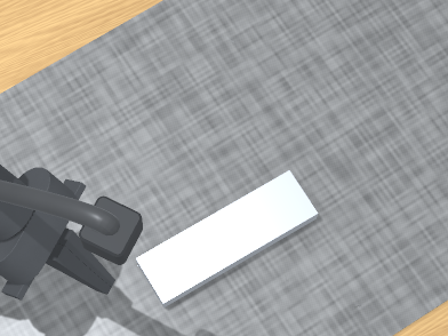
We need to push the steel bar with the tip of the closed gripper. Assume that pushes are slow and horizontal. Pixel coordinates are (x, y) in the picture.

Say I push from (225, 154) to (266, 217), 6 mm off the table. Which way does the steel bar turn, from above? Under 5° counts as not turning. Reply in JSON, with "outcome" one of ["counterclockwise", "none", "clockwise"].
{"outcome": "clockwise"}

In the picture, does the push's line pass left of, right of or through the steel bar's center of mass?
Right of it

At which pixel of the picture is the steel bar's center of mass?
(227, 238)

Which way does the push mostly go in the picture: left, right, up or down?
down
